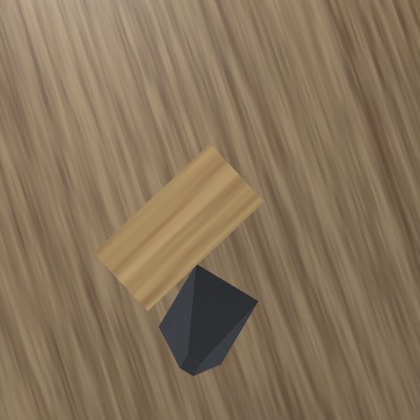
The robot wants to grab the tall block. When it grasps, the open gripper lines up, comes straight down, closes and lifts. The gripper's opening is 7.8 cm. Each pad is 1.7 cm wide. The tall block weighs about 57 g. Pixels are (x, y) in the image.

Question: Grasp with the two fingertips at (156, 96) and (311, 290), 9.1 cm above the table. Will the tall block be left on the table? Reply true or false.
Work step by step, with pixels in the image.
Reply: Way in: clear.
The fingers overlap it by 2.7 cm from their tips.
Width at the pads: 2.0 cm
Once gripped, the pads press on it head-on.
Weight: about 57 g
Center of mass: (203, 216), 1.6 cm horizontally from the middle of where it's gripped
The pads can hold that.
Answer: false
